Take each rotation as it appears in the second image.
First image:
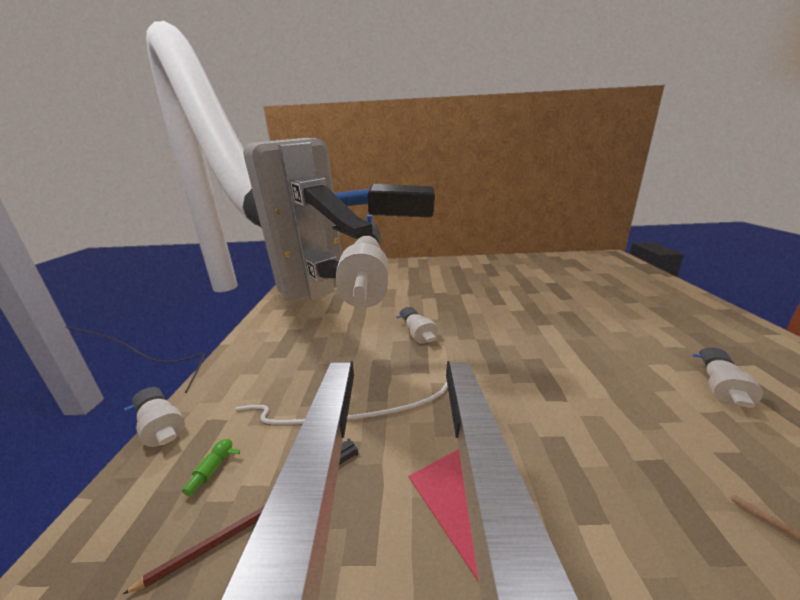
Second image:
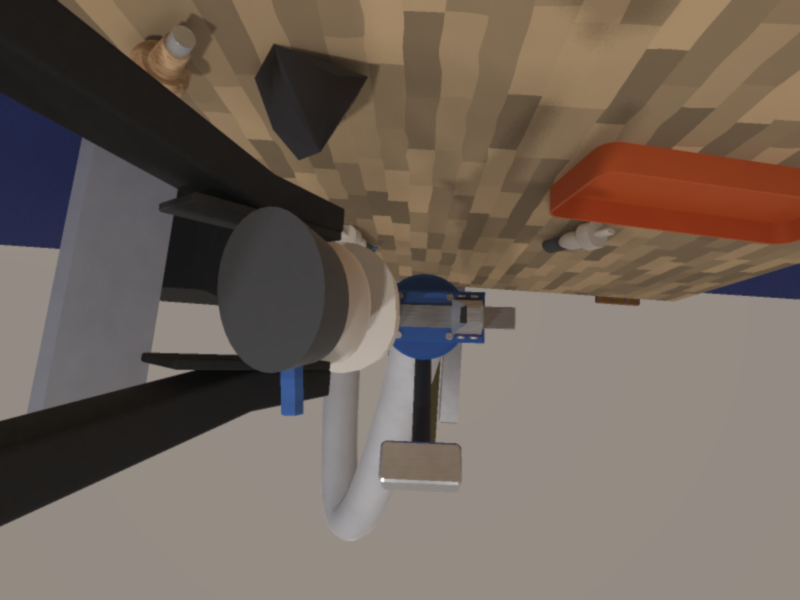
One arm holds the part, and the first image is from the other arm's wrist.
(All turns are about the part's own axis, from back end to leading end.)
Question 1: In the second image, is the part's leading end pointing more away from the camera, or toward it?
away

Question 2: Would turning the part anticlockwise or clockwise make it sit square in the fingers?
clockwise
